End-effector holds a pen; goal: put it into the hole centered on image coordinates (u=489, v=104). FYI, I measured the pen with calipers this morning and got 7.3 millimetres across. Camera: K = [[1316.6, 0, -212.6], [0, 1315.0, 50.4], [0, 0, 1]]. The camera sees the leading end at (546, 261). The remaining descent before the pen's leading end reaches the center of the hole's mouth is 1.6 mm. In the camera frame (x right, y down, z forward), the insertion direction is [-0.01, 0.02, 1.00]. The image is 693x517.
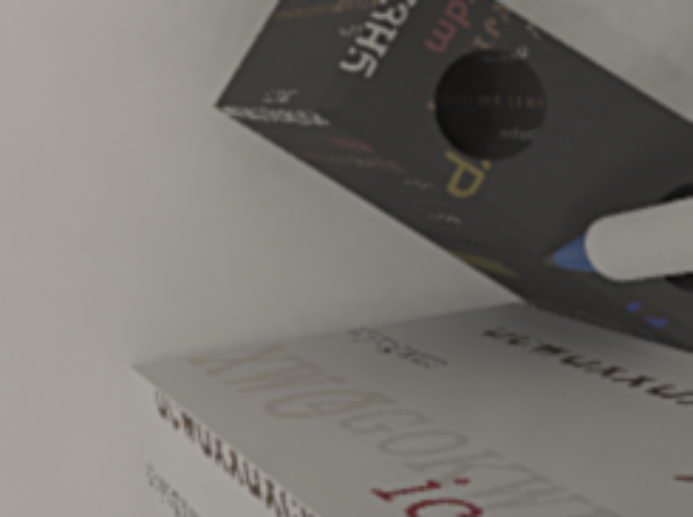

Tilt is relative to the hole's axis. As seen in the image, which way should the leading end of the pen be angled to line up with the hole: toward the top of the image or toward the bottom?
top
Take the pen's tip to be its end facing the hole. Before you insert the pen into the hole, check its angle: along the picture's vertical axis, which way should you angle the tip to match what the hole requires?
Up
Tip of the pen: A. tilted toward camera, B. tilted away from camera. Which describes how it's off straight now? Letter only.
B
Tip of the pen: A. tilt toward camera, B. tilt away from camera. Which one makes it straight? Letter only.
A
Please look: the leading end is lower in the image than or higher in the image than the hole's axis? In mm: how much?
18.6 mm lower
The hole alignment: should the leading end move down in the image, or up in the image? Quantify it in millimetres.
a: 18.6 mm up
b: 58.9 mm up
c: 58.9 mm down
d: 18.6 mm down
a
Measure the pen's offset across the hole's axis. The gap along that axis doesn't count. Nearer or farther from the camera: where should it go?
nearer
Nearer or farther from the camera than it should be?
farther
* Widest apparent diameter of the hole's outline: 114 px
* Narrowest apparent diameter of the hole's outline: 111 px
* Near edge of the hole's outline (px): (433, 97)
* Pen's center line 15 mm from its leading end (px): (620, 247)
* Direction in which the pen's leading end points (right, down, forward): [-0.01, 0.26, 0.97]
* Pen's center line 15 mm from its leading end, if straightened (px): (624, 279)
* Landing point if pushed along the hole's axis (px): (539, 259)
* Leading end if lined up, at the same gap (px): (496, 105)
